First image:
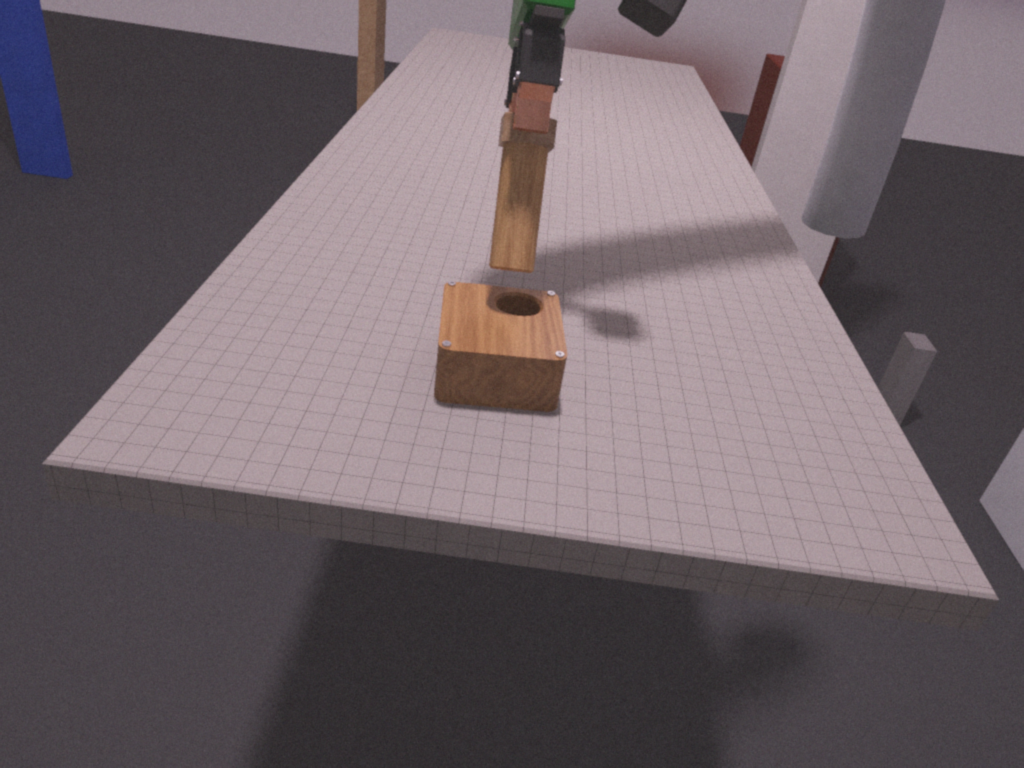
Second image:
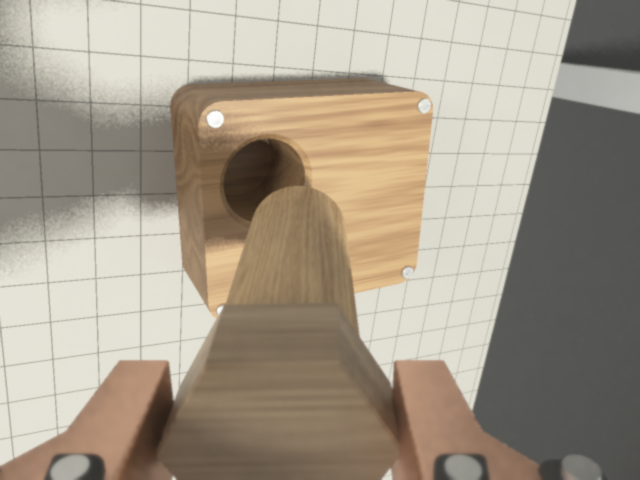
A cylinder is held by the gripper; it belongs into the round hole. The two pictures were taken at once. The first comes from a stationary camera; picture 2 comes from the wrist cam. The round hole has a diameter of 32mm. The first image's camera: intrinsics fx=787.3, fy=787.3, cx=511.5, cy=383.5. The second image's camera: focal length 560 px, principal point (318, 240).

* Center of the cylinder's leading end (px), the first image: (511, 270)
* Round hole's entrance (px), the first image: (518, 303)
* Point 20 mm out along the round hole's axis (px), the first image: (522, 278)
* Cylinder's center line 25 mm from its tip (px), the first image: (515, 234)
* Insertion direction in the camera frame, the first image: [-0.13, 0.82, 0.55]
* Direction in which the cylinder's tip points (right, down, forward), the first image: [-0.12, 0.98, 0.13]
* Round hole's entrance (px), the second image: (267, 183)
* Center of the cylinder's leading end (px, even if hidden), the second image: (298, 229)
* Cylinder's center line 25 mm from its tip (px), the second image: (296, 260)
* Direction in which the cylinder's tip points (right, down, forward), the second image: [0.00, -0.38, 0.93]
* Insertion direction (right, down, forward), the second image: [-0.44, -0.36, 0.82]
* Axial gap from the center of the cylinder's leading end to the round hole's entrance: 25.6 mm
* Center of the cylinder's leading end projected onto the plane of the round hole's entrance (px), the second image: (270, 205)
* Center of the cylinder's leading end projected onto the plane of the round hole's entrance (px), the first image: (506, 303)

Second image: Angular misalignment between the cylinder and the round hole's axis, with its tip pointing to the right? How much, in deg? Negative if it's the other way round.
26

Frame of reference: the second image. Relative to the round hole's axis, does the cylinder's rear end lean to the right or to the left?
Left

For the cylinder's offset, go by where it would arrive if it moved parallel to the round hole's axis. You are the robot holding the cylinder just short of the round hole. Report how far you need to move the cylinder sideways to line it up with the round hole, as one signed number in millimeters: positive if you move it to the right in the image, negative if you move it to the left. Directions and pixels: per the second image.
-0.7 mm

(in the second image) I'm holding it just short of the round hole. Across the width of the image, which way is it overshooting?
To the right.

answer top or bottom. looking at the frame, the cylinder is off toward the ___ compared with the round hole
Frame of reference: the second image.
bottom

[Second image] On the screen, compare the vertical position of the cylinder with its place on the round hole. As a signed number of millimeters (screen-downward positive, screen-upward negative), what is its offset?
+8.8 mm

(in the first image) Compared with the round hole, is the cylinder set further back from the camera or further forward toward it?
Further forward
